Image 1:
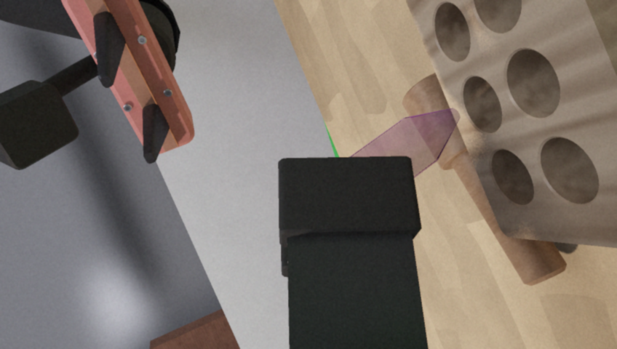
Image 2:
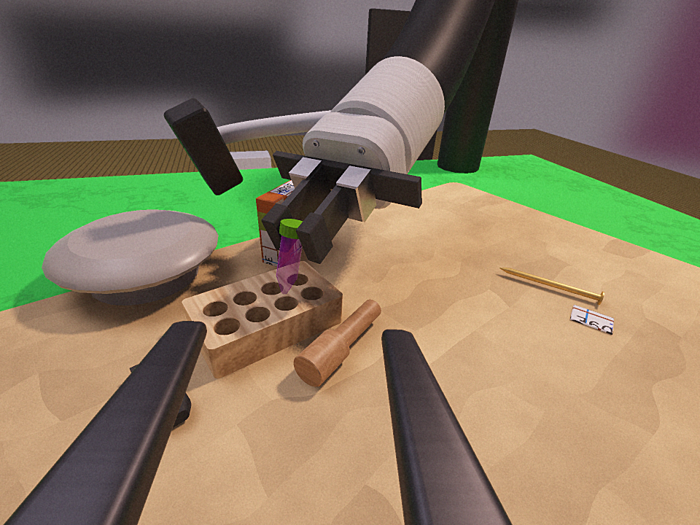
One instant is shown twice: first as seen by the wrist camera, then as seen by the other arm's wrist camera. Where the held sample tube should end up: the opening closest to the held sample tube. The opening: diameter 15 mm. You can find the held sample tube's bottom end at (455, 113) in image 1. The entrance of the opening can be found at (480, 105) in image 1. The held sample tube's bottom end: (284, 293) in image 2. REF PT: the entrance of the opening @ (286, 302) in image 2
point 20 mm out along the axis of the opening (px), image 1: (410, 134)
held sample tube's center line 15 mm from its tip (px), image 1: (409, 147)
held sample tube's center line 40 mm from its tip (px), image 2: (293, 234)
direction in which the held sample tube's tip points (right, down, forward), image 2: [-0.20, 0.90, 0.39]
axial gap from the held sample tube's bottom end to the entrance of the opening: 7.6 mm
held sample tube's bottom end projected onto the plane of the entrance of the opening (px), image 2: (285, 302)
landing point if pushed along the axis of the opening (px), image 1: (481, 103)

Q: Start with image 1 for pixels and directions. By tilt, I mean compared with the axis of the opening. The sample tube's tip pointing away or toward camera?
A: away

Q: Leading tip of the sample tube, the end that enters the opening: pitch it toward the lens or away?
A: Toward the lens

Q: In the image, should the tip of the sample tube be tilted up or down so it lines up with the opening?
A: down

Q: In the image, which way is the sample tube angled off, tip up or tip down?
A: Tip up

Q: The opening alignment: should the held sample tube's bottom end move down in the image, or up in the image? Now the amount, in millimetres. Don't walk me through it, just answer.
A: down, 0.5 mm

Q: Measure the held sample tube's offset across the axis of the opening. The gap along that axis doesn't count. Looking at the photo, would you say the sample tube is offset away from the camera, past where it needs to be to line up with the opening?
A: No

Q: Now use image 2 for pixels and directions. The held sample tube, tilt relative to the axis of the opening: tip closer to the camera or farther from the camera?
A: closer
